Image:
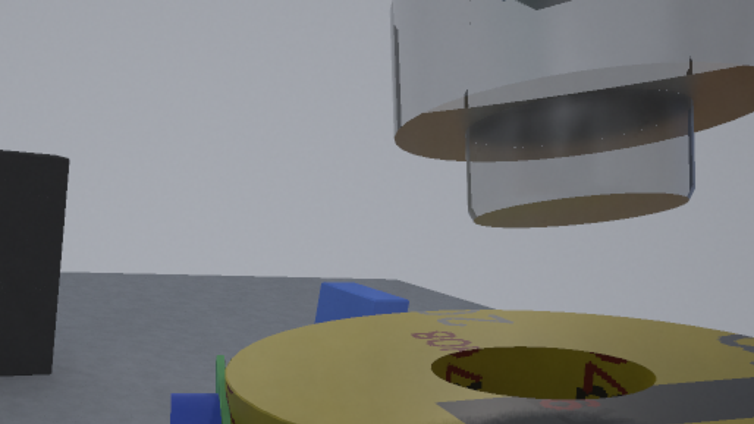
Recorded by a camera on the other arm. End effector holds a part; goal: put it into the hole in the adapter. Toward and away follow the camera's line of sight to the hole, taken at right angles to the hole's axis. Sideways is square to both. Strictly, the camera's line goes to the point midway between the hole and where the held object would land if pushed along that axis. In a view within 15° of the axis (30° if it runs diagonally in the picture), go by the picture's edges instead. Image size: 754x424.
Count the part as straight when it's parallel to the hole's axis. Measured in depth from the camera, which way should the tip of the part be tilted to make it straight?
Away from the camera
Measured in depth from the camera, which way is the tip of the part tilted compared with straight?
Toward the camera
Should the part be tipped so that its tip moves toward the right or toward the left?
Its tip should move toward the left.
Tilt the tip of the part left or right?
Left
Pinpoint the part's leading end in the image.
(576, 212)
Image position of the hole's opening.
(539, 370)
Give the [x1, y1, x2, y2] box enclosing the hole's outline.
[430, 346, 656, 399]
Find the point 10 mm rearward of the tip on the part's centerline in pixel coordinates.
(572, 85)
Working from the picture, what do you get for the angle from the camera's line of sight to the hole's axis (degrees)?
76
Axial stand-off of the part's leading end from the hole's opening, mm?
13 mm
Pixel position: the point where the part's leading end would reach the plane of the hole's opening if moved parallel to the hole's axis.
(564, 370)
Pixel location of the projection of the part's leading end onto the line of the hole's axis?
(550, 212)
